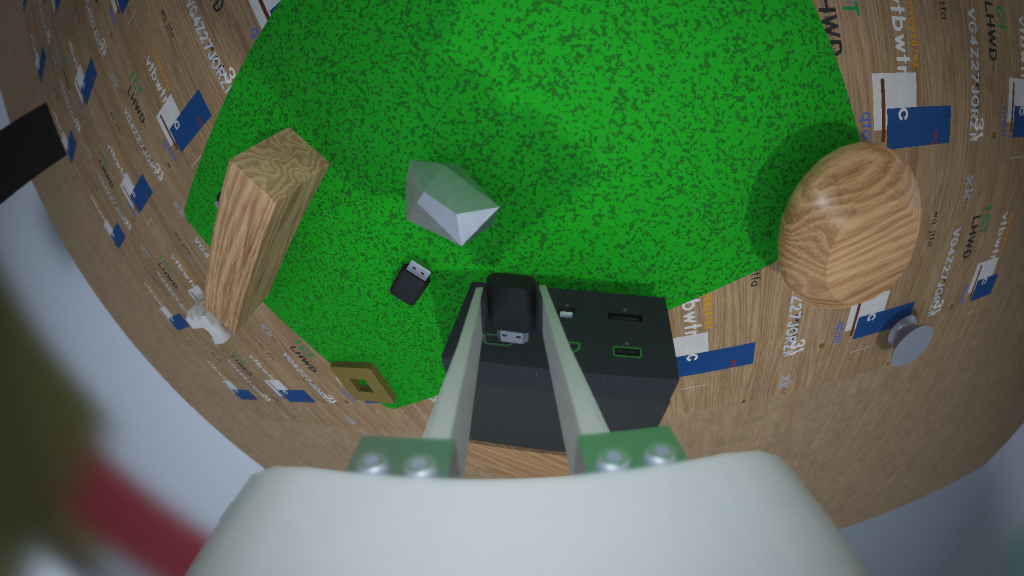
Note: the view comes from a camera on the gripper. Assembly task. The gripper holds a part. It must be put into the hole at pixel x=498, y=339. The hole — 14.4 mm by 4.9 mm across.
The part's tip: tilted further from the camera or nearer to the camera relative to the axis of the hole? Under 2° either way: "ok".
ok
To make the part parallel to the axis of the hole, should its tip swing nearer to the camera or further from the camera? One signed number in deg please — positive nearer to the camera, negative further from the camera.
-0.5
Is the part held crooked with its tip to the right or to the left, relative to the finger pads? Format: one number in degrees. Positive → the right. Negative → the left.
0.0
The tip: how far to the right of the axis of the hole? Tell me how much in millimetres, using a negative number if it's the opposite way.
6.7
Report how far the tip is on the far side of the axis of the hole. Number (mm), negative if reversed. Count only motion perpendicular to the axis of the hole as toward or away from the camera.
-7.0
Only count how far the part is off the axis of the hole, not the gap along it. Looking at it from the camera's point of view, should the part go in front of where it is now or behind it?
behind
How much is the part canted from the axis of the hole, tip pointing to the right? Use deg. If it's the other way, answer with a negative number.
-0.7
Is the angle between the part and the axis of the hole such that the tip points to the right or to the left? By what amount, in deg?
Left, 0.7°
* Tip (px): [512, 339]
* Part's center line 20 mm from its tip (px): [511, 306]
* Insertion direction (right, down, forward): [0.04, 0.78, 0.63]
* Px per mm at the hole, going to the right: 2.1
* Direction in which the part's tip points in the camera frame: [0.02, 0.79, 0.62]
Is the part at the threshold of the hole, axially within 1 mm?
No
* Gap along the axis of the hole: 7.1 mm
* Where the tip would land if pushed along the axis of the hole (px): [513, 349]
